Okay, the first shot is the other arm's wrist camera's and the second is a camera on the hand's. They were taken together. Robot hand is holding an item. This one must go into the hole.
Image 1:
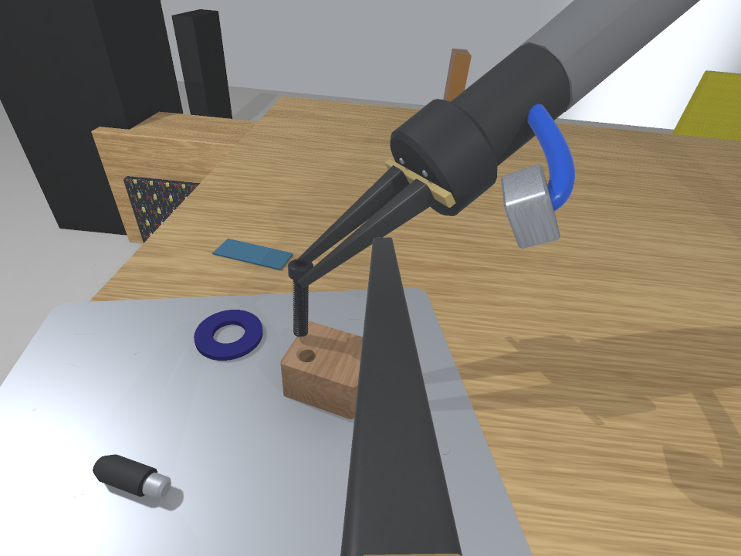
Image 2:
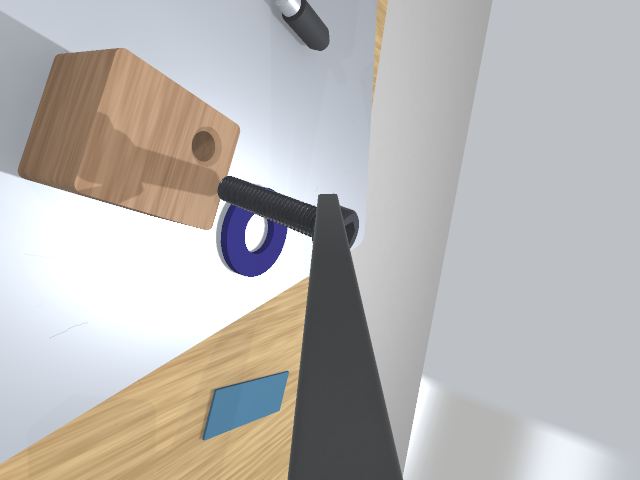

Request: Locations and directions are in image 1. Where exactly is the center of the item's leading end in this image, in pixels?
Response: (300, 332)

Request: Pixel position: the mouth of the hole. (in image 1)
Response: (307, 354)

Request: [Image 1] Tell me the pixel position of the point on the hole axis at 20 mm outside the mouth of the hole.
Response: (306, 336)

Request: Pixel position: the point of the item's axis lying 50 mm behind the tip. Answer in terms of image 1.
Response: (300, 279)

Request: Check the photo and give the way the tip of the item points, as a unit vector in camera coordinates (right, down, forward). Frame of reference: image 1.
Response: [-0.09, 0.87, 0.49]

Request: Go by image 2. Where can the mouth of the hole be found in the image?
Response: (207, 146)

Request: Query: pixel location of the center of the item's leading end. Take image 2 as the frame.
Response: (227, 188)

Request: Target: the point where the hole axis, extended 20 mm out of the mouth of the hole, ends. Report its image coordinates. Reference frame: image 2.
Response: (241, 150)

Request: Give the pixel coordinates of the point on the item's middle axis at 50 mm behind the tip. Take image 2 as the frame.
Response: (317, 223)

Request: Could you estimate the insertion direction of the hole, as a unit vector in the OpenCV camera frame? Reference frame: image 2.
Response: [-0.83, -0.20, 0.52]

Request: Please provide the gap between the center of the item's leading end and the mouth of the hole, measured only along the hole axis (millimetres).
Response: 5.7 mm

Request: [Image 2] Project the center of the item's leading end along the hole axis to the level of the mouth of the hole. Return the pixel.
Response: (218, 186)

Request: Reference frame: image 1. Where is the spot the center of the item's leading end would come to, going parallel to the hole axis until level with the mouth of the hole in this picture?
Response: (300, 337)

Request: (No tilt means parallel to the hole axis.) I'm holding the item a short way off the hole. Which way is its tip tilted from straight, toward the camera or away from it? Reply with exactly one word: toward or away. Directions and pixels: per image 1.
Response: toward

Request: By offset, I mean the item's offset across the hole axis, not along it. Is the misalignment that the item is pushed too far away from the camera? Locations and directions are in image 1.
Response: Yes

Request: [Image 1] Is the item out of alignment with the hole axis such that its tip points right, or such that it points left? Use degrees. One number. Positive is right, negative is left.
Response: -2

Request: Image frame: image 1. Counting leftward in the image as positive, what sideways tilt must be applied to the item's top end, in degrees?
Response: 2°

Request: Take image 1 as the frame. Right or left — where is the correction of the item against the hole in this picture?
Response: Right

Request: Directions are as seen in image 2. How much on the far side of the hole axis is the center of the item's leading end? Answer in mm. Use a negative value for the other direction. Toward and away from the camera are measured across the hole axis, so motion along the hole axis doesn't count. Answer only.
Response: +8.6

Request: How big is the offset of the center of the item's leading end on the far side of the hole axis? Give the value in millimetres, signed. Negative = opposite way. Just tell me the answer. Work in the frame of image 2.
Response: +8.6
